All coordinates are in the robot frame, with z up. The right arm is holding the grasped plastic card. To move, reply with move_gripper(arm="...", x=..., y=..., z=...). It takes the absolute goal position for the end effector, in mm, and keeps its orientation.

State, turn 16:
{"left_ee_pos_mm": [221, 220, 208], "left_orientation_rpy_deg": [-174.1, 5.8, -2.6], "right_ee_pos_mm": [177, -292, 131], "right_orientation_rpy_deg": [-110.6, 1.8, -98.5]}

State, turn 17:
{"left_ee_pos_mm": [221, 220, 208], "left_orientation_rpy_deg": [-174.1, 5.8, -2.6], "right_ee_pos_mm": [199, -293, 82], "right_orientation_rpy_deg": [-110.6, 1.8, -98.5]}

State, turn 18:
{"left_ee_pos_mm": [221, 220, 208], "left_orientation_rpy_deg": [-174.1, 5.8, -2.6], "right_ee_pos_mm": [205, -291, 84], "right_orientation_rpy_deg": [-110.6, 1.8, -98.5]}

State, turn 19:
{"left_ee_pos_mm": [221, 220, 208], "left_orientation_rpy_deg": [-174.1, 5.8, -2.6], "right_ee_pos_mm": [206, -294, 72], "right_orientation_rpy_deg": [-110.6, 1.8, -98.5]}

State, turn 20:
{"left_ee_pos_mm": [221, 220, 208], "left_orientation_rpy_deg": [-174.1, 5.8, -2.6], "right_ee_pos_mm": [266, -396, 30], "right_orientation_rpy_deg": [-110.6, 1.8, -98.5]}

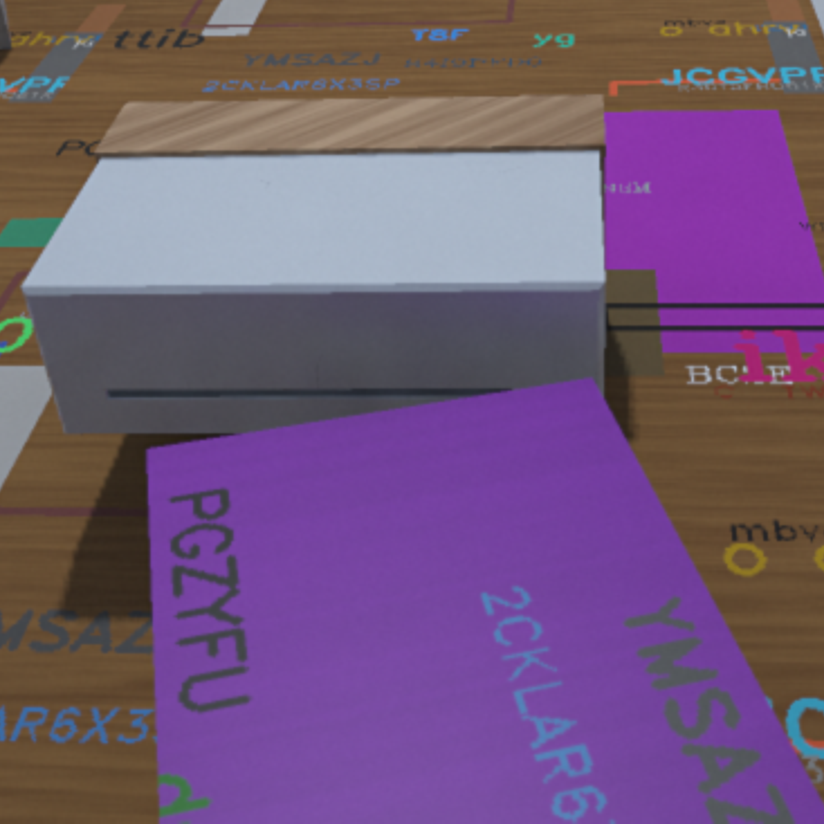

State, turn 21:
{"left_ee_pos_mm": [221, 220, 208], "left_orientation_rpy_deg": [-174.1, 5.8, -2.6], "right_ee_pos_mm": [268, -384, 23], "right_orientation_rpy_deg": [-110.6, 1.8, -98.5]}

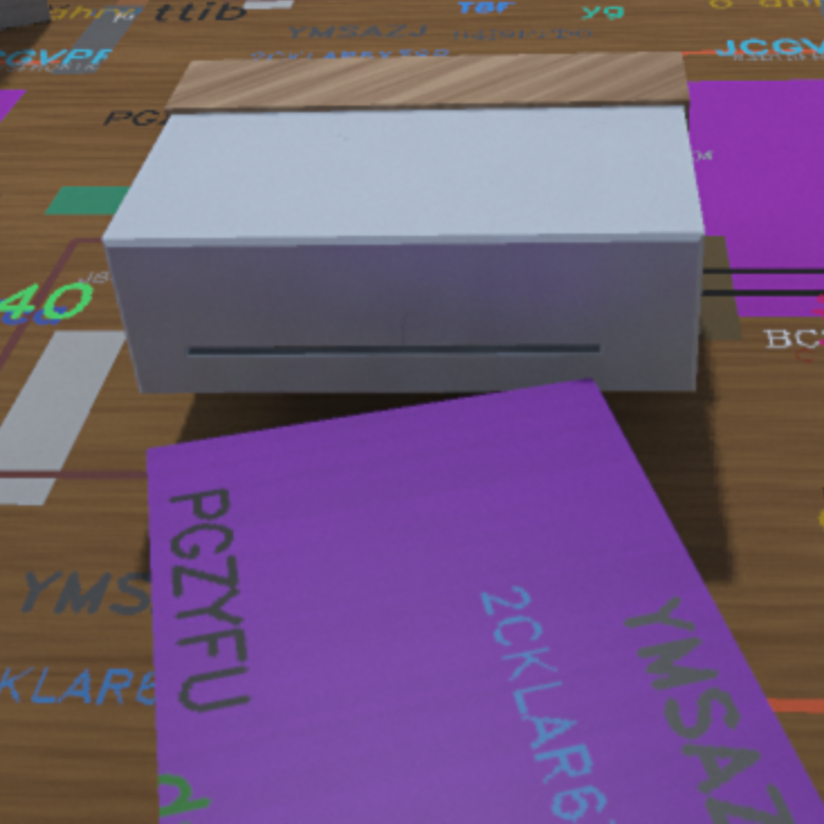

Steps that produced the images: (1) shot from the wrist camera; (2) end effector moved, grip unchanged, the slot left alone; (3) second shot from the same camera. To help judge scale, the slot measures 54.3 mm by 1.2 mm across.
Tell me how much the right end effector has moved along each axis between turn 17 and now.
[69, -91, -59]
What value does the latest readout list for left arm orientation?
[-174.1, 5.8, -2.6]
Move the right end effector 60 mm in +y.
move_gripper(arm="right", x=268, y=-324, z=23)
